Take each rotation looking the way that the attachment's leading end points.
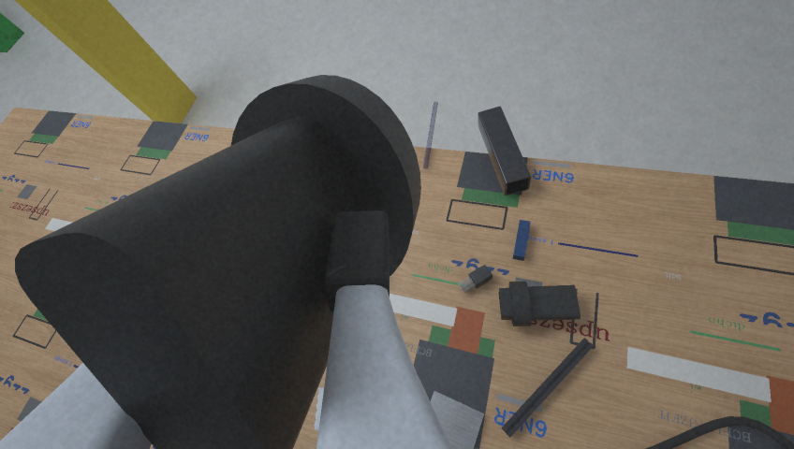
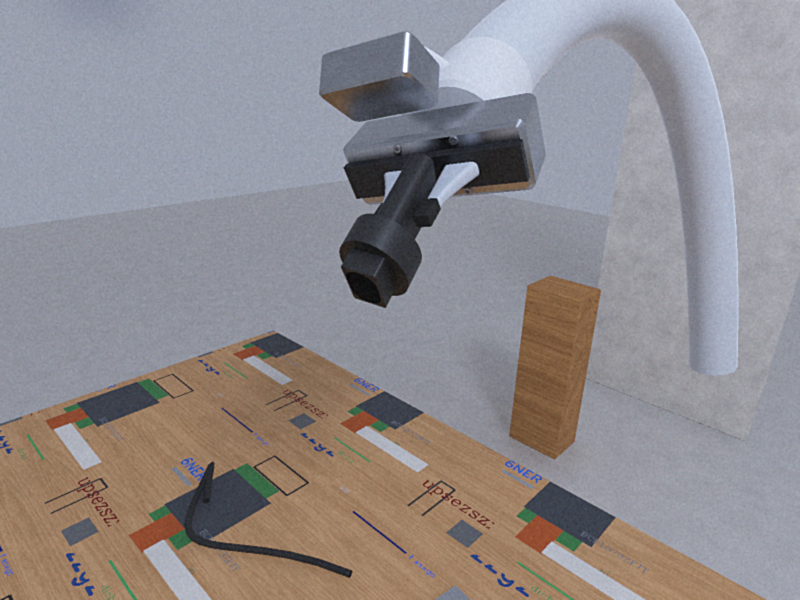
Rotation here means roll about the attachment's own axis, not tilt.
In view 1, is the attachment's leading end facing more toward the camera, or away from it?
away
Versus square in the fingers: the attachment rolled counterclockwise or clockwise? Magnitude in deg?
counterclockwise, 16 degrees
